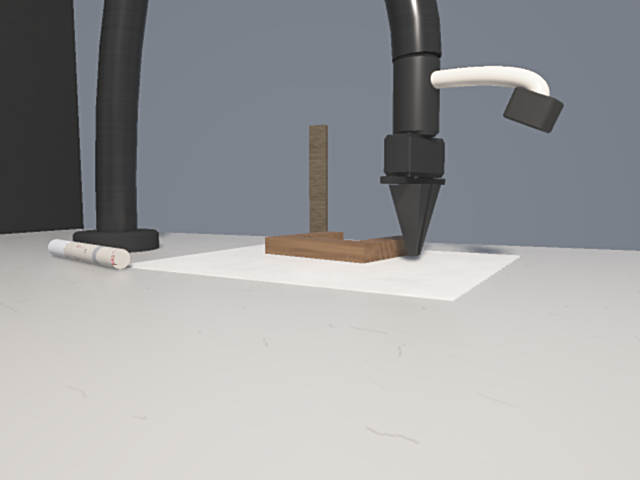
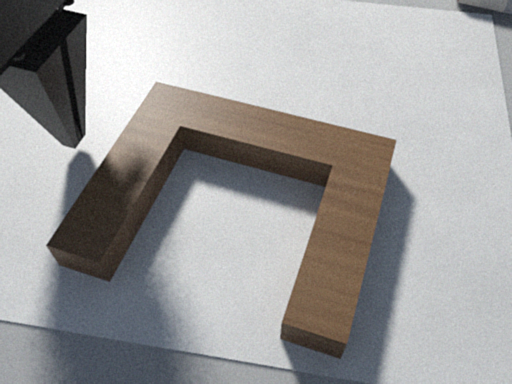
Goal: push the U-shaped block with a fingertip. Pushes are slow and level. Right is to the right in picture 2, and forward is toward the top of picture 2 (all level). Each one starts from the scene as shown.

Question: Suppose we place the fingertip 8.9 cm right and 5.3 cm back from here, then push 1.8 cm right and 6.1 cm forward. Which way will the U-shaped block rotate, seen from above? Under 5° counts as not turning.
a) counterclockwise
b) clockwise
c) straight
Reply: a

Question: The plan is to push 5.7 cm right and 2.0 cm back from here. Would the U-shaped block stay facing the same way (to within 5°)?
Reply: Yes

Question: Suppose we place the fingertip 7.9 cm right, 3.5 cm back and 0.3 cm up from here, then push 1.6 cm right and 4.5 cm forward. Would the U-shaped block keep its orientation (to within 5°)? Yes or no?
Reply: Yes

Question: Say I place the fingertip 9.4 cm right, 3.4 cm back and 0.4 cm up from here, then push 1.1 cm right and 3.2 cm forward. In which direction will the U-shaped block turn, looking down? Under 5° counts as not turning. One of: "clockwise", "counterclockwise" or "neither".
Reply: counterclockwise

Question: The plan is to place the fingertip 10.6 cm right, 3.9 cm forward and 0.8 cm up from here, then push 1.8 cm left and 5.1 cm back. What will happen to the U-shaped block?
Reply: It slides along with almost no turn.

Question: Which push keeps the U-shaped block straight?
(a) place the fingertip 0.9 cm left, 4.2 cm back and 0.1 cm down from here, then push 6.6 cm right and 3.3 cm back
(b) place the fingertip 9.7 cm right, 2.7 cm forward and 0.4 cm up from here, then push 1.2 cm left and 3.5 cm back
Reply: (b)
